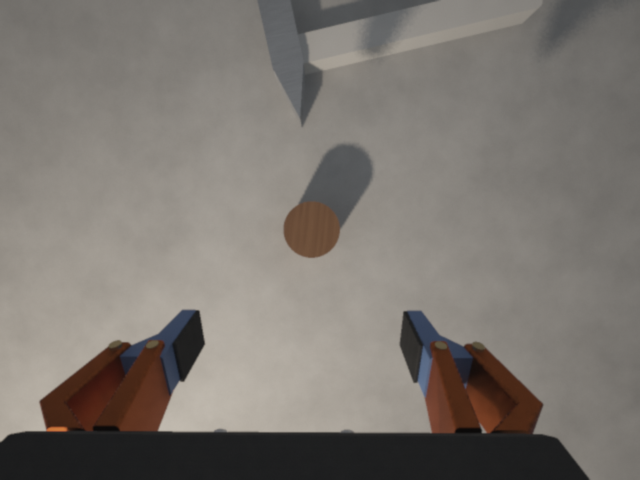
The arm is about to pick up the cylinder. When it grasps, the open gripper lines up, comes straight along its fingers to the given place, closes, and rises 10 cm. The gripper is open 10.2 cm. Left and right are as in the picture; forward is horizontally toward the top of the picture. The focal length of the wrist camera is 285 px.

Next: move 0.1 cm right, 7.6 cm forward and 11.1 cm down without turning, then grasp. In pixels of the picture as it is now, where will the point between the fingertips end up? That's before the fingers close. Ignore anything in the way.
[310, 193]

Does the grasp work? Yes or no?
No

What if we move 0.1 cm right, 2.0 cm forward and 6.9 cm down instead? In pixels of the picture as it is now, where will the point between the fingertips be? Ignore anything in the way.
[309, 265]

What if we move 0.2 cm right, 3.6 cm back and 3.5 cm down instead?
[309, 359]
